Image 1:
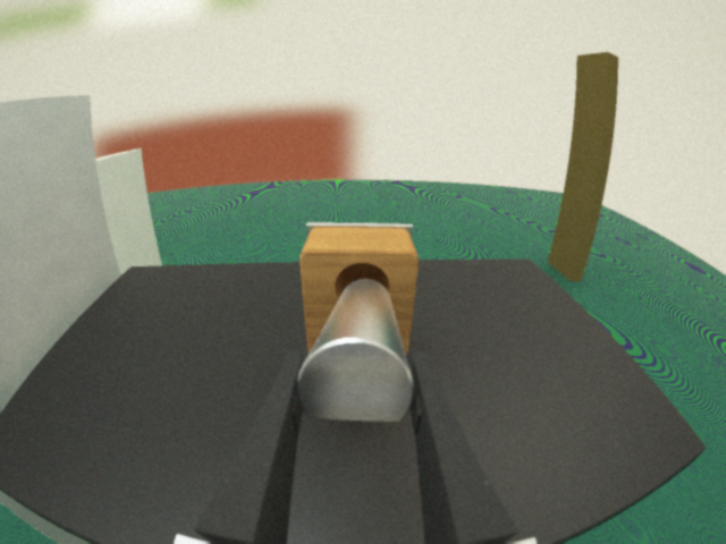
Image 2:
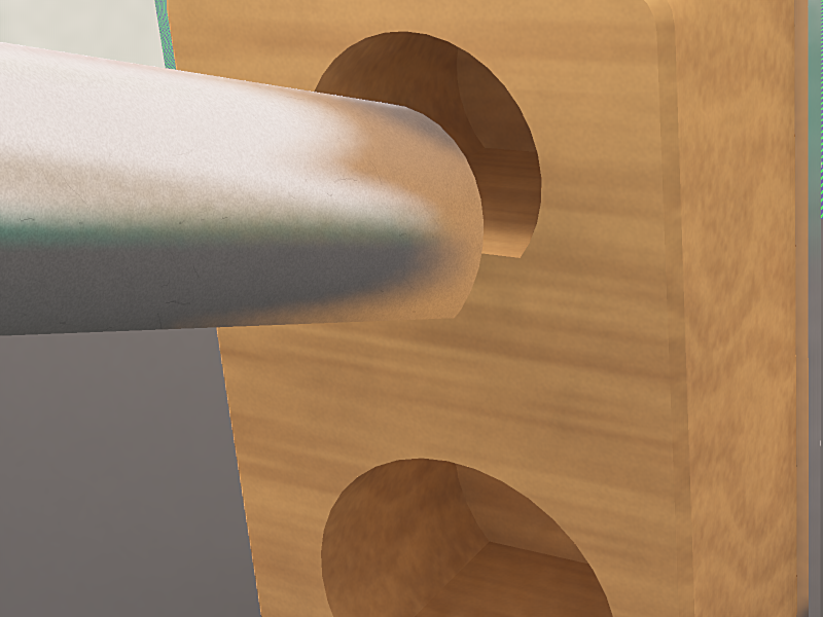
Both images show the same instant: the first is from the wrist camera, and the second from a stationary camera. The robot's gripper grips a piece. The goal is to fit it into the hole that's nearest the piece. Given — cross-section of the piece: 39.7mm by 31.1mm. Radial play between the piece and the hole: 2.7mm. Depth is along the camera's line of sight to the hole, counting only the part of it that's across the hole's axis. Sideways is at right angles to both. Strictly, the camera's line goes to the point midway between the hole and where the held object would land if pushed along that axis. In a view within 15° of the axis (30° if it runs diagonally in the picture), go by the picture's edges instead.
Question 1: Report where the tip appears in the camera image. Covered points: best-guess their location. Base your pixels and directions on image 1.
x=365, y=304
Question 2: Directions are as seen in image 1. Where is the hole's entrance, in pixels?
x=362, y=287
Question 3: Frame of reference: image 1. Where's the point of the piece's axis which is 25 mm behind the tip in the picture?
x=364, y=311
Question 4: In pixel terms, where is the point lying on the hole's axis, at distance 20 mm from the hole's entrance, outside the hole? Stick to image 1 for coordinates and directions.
x=362, y=300
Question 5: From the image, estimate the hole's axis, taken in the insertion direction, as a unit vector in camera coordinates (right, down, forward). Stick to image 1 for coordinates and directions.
[-0.01, -0.45, 0.89]
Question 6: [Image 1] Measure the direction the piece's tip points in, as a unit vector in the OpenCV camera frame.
[0.03, -0.11, 0.99]
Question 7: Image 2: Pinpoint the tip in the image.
x=377, y=231
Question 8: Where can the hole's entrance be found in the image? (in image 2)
x=418, y=166
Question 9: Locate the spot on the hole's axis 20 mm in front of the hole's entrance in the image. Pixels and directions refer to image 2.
x=351, y=206
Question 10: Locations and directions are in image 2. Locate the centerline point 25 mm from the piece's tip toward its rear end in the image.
x=276, y=227
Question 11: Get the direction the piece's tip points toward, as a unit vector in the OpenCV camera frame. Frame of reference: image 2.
[0.56, -0.02, 0.83]
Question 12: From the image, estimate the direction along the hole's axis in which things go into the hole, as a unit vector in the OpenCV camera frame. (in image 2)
[0.52, -0.37, 0.77]
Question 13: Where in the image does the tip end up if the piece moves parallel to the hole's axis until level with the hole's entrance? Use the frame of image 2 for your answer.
x=434, y=195
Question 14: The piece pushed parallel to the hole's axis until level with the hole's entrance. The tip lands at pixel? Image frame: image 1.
x=365, y=292
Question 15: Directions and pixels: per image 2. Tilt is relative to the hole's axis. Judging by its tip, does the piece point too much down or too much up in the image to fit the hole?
down
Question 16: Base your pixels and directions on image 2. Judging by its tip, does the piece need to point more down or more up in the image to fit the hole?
up
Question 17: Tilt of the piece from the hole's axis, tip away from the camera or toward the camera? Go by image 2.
away
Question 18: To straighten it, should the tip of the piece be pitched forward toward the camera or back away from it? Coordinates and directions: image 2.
The tip should be pitched forward toward the camera.
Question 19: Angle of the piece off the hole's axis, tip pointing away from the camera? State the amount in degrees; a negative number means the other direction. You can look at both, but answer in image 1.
20.8
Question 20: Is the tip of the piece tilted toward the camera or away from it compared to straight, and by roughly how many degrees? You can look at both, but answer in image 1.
Away from the camera, 20.8°
